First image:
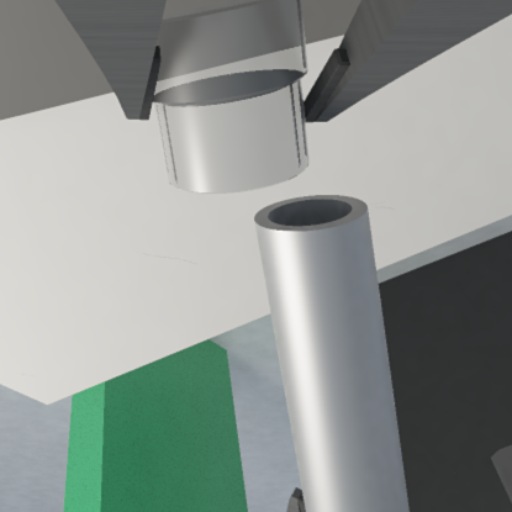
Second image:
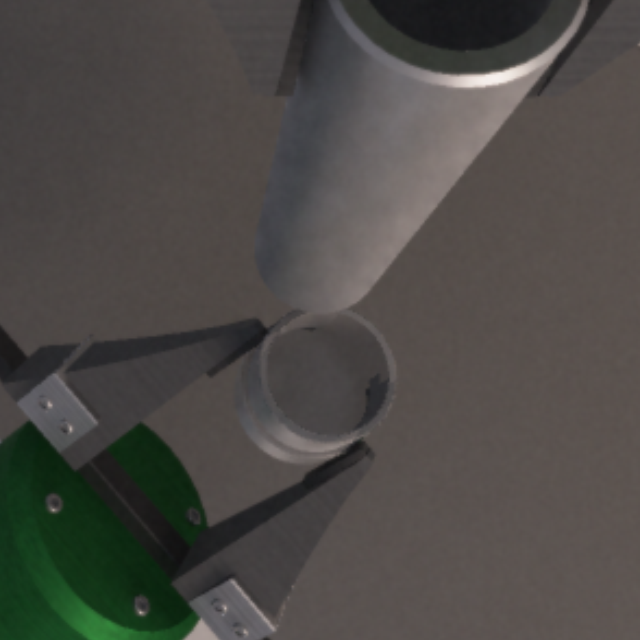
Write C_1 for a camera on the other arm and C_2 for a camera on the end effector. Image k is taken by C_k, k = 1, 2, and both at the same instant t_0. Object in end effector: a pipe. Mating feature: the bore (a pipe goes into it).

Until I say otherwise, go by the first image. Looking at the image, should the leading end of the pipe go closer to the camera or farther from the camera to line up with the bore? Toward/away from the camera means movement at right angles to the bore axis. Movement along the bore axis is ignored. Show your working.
The first image: tip at (308, 211), bore at (235, 169)
The second image: tip at (317, 250), bore at (327, 371)
Let g be the gap along the axis, d the offset away from the first image's camera, and s the offset to the right in the first image
s ≈ 15.3 mm
In the first image it looks 13.1 mm out along the axis: 0.95 g - 0.31 d + 0.02 s = 13.1
In the second image it looks 15.0 mm out along the axis: 0.26 g + 0.9 d - 0.34 s = 15.0
Solving: g = 19.0 mm, d = 17.0 mm
Final answer: closer

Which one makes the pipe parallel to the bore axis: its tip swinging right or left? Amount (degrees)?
3° right

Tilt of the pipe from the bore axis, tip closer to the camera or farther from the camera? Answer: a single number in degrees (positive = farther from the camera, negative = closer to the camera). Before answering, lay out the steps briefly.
Tip at (308, 211)
50 mm back along its center line: (336, 385)
If it were straight, that would be at (325, 377)
The difference has a component of 8.0 px closer to the camera
At about 2.43 px/mm, that's 8.0 / 2.43 = 3.3 mm
Its tail end leans asin(3.3 / 50) = 4° that way, so its tip points farther from the camera
Final answer: 4
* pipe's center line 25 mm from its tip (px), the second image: (333, 217)
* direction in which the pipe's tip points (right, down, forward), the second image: [0.04, 0.32, 0.95]
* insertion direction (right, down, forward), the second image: [-0.03, 0.35, 0.94]
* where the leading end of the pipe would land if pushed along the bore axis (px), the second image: (302, 273)
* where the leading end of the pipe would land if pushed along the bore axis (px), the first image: (301, 140)

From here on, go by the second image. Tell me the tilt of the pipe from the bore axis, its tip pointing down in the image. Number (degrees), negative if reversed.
-2

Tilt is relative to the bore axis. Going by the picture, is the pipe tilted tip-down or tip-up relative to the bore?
tip-up
